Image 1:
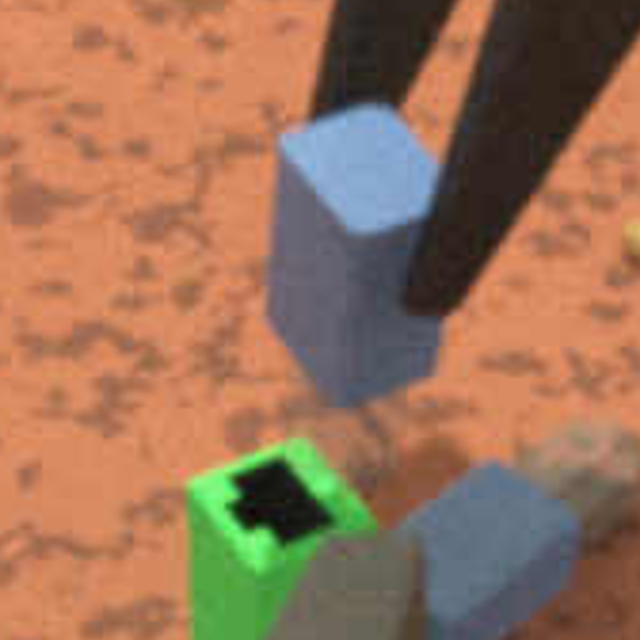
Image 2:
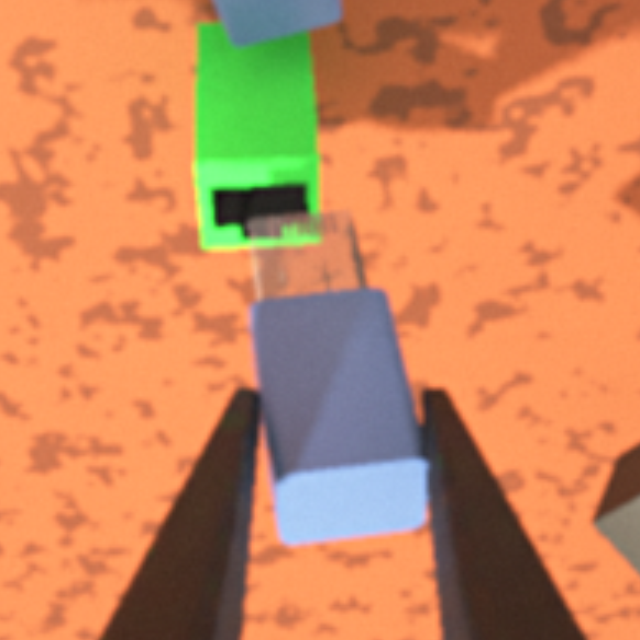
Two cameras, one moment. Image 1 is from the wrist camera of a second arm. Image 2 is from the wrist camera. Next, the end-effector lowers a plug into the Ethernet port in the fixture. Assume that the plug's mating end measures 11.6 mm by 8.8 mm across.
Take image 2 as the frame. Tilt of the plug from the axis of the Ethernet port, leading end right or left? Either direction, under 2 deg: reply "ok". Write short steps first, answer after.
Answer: Leading end at (300, 233)
30 mm back along its center line: (339, 436)
If it were straight, that would be at (313, 438)
The difference has a component of 25.8 px right
At about 9.99 px/mm, that's 25.8 / 9.99 = 2.6 mm
Its rear end leans asin(2.6 / 30) = 5° that way, so its leading end points left
=> left
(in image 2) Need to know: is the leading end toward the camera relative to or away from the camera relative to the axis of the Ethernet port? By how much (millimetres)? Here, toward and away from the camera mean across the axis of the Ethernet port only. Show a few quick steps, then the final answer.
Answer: Image 2: leading end at (300, 233), Ethernet port at (259, 206)
Image 1: leading end at (340, 448), Ethernet port at (281, 500)
Let g be the gap along the axis, d the offset away from image 2's camera, and s the offset to the right in image 2
s ≈ 4.6 mm
In image 2 it looks 3.3 mm out along the axis: 0.67 g + 0.74 d - 0.02 s = 3.3
In image 1 it looks 5.2 mm out along the axis: 0.69 g - 0.37 d - 0.62 s = 5.2
Solving: g = 9.5 mm, d = -4.0 mm
=> toward, 4.0 mm
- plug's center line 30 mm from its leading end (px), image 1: (363, 234)
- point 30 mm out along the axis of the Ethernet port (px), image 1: (284, 281)
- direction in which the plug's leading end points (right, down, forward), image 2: [-0.13, -0.73, 0.67]
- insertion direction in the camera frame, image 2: [-0.05, -0.74, 0.68]
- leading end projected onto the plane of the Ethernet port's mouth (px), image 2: (296, 179)
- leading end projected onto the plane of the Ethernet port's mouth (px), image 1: (337, 513)
